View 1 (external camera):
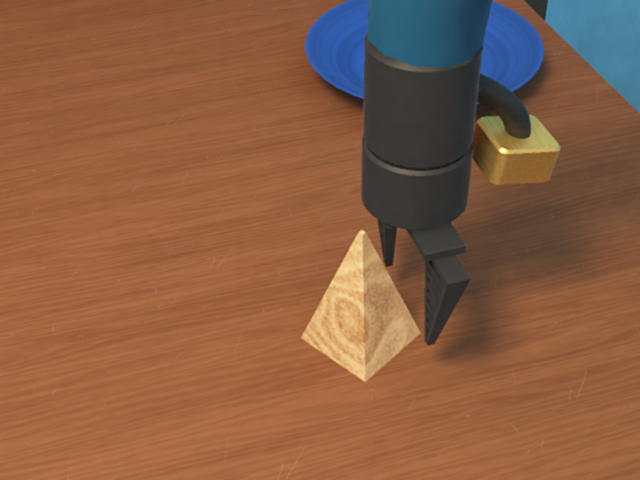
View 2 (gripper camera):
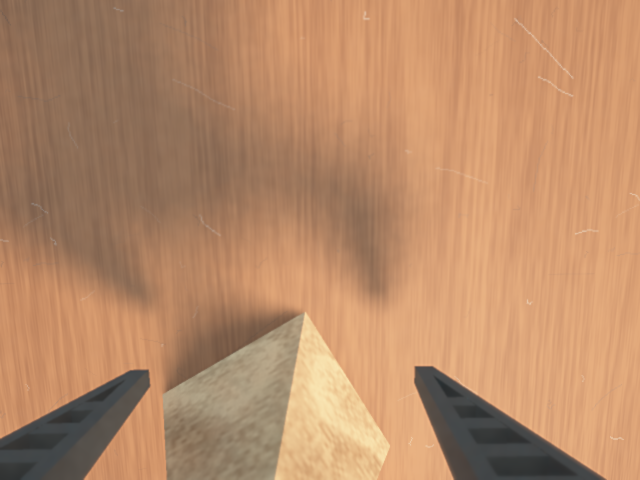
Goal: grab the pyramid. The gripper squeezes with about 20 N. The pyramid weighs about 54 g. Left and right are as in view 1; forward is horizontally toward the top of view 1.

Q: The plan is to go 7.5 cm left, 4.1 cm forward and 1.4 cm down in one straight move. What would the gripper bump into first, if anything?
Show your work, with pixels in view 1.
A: Path of the gripper's tip: (407, 301) to (290, 273)
Height above the table: 2.6 cm to 1.2 cm
After 2.8 cm, a finger hits the pyramid at (382, 329).
Answer: The pyramid
